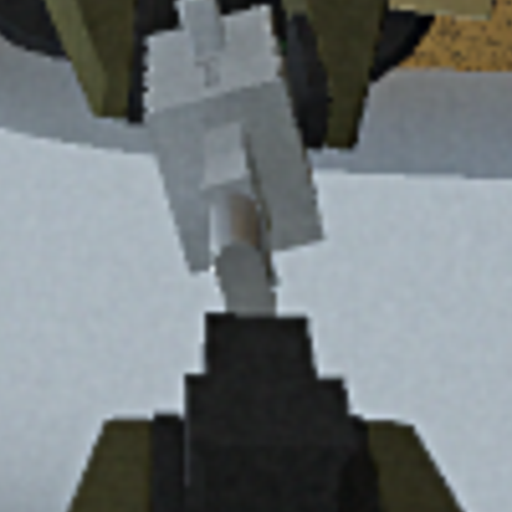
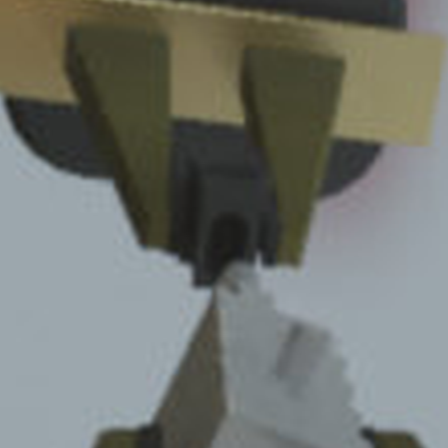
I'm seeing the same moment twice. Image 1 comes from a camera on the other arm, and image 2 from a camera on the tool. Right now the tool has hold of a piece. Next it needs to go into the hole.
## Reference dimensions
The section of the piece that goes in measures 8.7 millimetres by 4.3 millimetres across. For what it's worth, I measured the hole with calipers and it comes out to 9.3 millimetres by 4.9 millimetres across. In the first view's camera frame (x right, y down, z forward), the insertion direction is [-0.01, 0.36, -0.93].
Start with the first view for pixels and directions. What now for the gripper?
Twist the piece 16.3 deg anticlockwise, as seen from its back end. Then push it straight in.
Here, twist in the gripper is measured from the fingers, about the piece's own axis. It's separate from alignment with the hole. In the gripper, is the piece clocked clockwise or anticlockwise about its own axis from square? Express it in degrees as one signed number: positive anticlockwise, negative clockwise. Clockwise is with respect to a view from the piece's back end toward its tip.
-23.5
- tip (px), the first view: [244, 287]
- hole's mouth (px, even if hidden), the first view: [253, 387]
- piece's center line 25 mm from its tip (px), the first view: [235, 181]
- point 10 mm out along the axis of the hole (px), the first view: [248, 330]
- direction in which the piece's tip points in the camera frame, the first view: [-0.01, 0.36, -0.93]
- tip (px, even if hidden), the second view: [232, 295]
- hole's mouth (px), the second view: [227, 247]
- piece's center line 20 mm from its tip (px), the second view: [240, 361]
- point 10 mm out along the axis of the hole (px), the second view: [229, 273]
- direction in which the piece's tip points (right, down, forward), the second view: [0.00, -0.29, 0.96]
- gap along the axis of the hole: 18.1 mm
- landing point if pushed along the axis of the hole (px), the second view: [227, 246]
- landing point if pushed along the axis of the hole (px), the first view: [253, 386]
